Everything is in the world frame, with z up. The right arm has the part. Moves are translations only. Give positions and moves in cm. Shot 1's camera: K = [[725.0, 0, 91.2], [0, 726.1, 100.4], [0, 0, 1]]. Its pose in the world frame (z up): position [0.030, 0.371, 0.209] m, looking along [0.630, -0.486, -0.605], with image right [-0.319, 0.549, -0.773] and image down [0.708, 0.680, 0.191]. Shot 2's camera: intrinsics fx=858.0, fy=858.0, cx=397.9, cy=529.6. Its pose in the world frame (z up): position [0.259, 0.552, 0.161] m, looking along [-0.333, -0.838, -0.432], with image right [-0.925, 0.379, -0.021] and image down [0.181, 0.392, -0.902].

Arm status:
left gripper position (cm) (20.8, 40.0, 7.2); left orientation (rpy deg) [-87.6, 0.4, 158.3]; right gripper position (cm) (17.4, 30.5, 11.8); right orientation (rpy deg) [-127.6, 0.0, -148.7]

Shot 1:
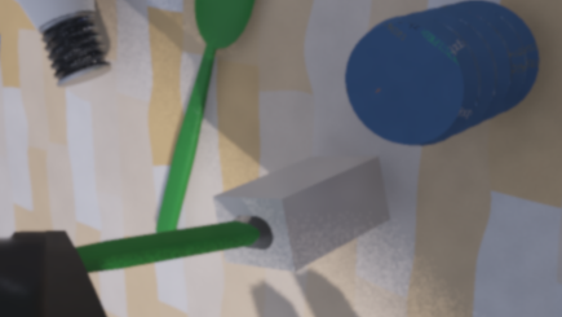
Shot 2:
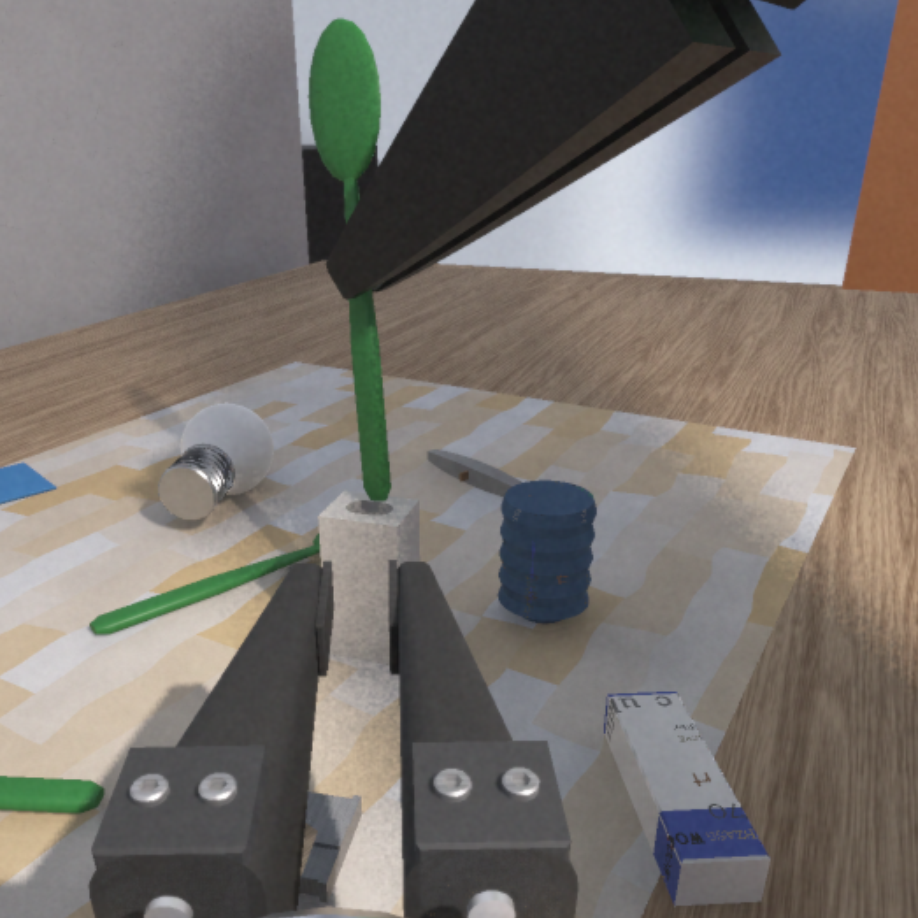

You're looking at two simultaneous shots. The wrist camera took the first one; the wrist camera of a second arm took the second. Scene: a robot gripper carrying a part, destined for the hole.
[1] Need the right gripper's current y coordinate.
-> 30.5

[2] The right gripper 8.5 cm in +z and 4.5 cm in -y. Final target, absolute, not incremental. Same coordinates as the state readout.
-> (17.4, 26.0, 20.3)

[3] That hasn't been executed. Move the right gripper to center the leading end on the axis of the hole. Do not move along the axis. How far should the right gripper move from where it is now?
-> (0.3, -0.1, 0.0)

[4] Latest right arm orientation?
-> [-127.6, 0.0, -148.7]
